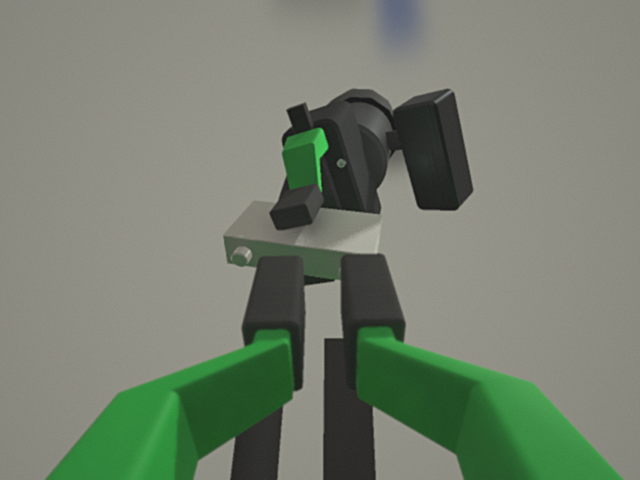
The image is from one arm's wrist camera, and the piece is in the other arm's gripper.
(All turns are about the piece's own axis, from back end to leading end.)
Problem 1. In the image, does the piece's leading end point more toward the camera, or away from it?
Toward

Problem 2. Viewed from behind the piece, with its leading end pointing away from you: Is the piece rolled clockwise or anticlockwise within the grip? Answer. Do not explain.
Anticlockwise

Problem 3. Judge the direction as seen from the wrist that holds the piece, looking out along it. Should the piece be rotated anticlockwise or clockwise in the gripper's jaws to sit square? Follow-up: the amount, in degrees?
20° clockwise
